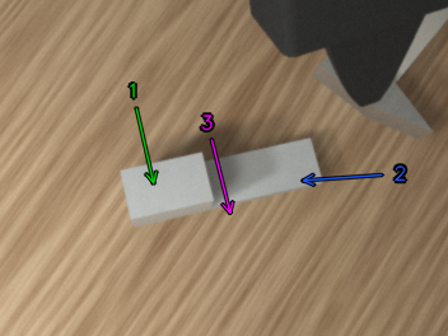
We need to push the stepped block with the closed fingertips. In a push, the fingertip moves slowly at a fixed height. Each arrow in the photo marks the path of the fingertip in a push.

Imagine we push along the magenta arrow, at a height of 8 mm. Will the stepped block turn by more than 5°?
Yes
